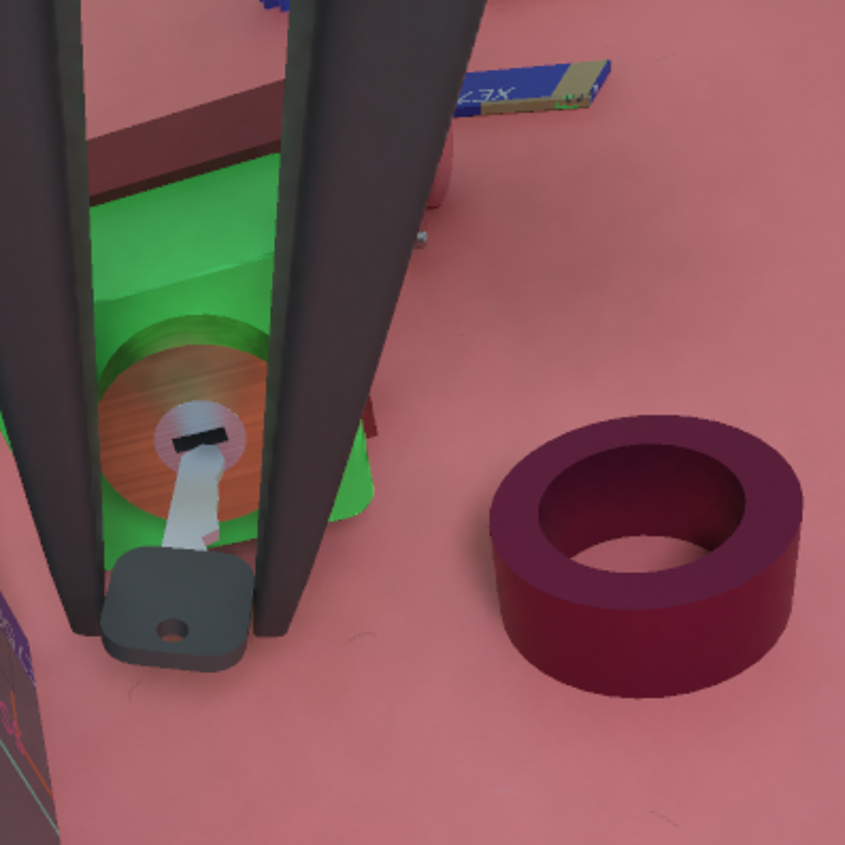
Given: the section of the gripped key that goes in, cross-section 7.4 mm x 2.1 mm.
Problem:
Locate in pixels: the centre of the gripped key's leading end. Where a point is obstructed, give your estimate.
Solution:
[209, 450]

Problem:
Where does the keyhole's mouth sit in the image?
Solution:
[200, 439]

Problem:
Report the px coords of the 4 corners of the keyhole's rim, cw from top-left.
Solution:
[171, 439], [224, 426], [228, 440], [176, 453]

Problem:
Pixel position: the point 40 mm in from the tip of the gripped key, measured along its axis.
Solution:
[169, 652]

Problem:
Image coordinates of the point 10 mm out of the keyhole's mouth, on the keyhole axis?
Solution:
[200, 482]

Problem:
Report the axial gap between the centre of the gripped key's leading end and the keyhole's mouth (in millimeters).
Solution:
0.3 mm

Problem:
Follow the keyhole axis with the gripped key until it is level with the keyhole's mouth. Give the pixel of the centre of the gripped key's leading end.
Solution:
[209, 449]

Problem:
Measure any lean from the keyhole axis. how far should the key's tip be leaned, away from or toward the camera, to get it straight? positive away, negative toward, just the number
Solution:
+2°

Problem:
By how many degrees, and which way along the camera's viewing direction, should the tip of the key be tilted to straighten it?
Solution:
2° away from the camera

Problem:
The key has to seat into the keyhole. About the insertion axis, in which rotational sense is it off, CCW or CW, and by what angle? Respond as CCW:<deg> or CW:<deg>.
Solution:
CW:17

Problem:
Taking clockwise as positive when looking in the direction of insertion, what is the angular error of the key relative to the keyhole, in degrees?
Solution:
17°

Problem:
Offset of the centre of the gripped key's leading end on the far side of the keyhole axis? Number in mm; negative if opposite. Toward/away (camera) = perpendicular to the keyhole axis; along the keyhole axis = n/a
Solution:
1.7

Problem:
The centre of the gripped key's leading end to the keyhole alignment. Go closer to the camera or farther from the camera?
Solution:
Closer
